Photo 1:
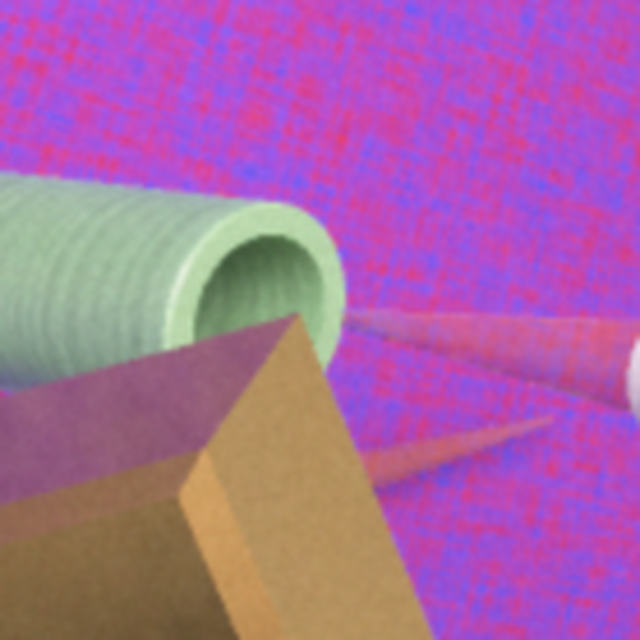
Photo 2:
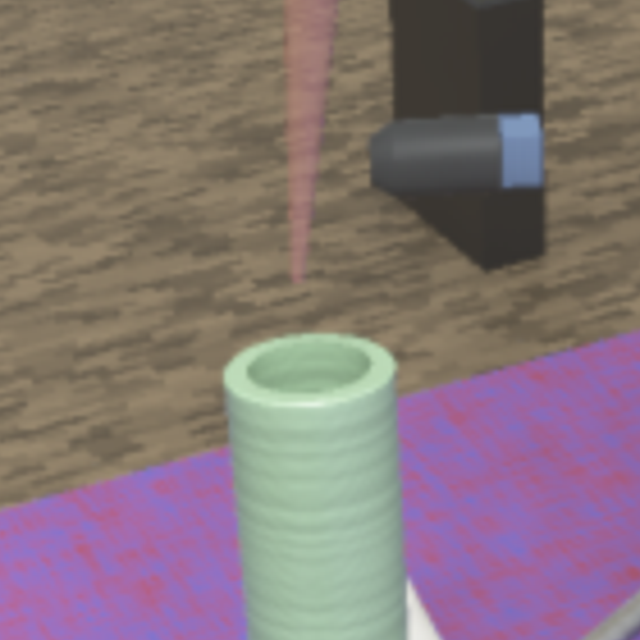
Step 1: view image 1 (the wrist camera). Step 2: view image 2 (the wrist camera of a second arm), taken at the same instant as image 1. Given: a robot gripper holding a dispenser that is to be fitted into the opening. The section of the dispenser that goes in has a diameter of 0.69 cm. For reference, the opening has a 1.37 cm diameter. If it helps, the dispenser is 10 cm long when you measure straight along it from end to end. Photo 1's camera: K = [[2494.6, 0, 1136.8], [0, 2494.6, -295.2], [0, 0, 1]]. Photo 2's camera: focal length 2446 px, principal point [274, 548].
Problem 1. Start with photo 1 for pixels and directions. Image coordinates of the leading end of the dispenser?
[348, 318]

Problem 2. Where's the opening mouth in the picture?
[261, 317]

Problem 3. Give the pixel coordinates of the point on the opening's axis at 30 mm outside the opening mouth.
[528, 356]

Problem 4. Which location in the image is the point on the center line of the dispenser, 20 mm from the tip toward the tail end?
[490, 341]

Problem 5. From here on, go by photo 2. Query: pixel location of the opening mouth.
[309, 367]

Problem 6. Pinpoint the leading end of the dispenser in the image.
[297, 281]

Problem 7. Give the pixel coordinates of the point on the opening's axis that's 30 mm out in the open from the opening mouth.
[289, 101]

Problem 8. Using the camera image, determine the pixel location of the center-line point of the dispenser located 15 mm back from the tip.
[303, 156]

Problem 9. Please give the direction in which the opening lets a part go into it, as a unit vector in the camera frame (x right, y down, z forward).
[0.07, 0.88, 0.47]

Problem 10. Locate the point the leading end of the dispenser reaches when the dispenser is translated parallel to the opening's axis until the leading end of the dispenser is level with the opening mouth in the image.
[303, 370]

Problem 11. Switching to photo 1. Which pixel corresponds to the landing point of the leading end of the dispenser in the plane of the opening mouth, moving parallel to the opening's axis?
[260, 306]

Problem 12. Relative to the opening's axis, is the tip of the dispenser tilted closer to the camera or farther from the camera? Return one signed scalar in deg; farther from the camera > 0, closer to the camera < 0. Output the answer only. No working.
11.6

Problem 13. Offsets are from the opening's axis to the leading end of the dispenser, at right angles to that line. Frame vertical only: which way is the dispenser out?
Toward the top

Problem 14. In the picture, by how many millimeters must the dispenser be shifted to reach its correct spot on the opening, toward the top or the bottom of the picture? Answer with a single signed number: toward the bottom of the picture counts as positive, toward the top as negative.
+0.9 mm
